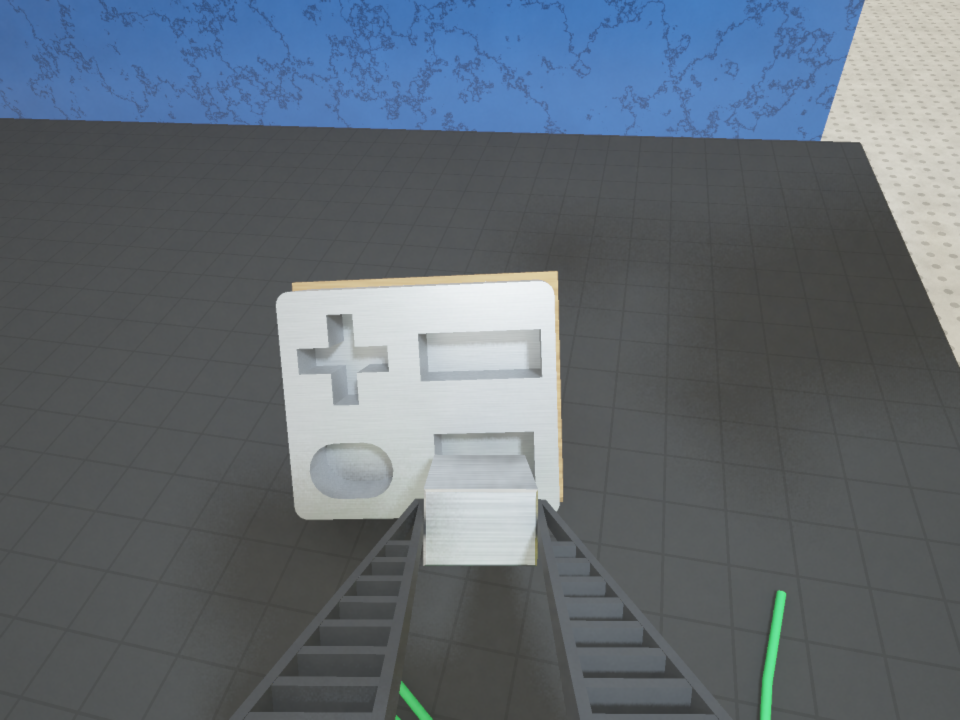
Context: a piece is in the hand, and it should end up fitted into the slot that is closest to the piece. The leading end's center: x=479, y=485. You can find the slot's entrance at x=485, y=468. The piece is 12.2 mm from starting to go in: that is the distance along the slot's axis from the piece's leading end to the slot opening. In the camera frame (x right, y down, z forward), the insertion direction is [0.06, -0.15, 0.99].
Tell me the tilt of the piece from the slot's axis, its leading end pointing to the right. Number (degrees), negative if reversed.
-3.2
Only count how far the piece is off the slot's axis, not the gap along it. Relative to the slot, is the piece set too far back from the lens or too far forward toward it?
Too far back from the lens, 2.4 mm.
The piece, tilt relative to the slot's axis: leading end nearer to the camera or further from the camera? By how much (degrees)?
6.2° further
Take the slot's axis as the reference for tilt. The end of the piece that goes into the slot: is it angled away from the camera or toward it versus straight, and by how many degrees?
Away from the camera, 6.2°
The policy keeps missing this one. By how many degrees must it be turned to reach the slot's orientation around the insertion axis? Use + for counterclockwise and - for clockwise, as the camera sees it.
2.8°
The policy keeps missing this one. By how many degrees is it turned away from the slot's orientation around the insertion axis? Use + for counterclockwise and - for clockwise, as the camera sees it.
-2.8°
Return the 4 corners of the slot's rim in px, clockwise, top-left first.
x=433, y=434, x=533, y=431, x=536, y=502, x=437, y=503
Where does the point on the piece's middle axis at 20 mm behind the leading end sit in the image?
x=479, y=501
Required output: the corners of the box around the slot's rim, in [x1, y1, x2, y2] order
[433, 431, 536, 503]
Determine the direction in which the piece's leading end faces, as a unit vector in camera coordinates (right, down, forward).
[-0.01, -0.06, 1.00]
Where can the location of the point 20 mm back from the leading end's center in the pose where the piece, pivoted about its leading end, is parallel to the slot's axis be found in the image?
x=475, y=506
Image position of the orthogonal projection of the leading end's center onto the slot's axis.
x=483, y=479
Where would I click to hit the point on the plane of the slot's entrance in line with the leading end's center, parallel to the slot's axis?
x=481, y=473
